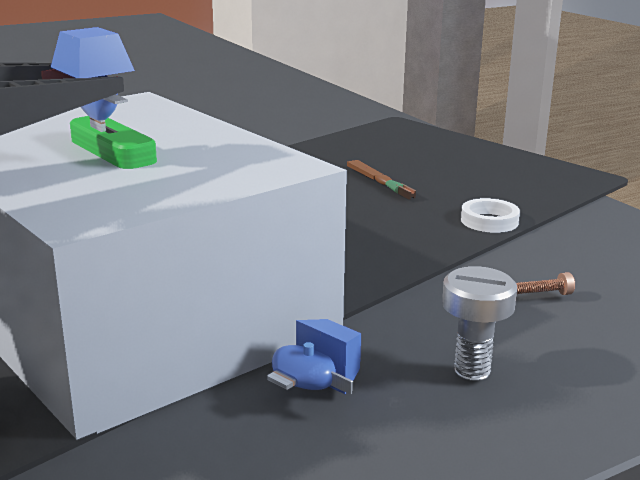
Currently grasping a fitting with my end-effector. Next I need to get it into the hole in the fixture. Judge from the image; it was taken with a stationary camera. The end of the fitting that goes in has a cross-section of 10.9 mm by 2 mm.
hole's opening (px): [106, 129]
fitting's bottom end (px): [98, 128]
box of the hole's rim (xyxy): [97, 125, 116, 133]
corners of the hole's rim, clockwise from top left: [97, 126], [104, 125], [116, 131], [109, 133]
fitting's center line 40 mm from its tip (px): [89, 36]
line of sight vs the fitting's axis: 73.9°
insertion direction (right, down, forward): [-0.01, 0.92, 0.40]
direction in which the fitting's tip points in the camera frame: [-0.01, 0.92, 0.40]
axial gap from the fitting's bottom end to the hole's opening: 5.4 mm
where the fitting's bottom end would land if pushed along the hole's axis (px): [99, 140]
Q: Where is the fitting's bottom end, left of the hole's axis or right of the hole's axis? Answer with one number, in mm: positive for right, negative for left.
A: -3.8
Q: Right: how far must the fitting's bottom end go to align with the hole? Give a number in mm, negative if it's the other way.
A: 3.8
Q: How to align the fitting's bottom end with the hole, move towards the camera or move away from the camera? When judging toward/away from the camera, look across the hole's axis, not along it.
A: away
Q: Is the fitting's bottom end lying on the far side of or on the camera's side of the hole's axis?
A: camera's side
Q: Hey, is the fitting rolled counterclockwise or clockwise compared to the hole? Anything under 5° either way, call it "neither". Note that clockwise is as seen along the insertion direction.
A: neither
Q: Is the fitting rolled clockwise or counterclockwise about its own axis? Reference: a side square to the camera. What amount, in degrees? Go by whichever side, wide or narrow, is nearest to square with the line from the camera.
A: counterclockwise, 24.8°
